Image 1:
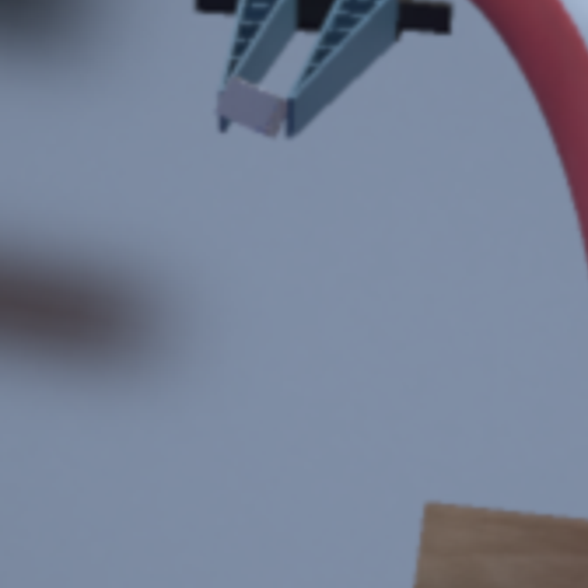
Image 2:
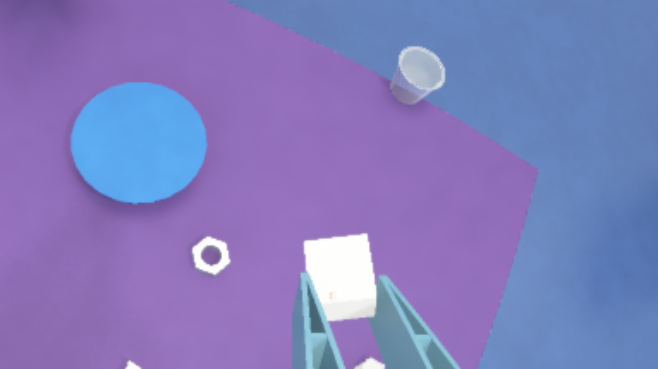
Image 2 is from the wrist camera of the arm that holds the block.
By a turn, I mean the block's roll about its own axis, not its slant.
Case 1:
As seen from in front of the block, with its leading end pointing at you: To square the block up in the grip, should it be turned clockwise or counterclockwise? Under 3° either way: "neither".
Counterclockwise

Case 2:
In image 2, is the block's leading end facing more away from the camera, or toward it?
Away

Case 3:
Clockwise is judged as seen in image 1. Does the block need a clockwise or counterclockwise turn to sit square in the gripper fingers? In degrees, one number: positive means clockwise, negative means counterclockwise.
-18

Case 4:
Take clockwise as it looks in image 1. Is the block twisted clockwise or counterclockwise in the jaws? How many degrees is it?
Clockwise, 18°
